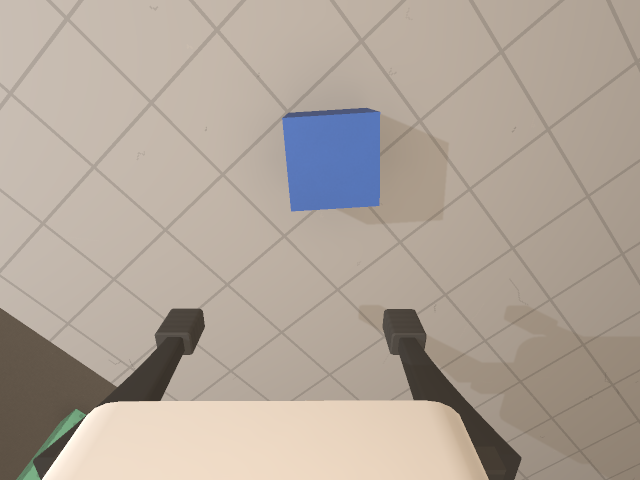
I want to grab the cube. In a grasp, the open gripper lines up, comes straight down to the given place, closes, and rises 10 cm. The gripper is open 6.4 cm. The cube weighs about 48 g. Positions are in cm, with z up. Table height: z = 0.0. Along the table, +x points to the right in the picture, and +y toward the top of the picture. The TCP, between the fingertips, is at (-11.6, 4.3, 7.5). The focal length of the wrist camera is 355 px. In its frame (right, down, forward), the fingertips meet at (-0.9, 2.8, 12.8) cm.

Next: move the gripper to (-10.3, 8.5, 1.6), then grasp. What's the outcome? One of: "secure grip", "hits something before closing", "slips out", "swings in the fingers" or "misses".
secure grip
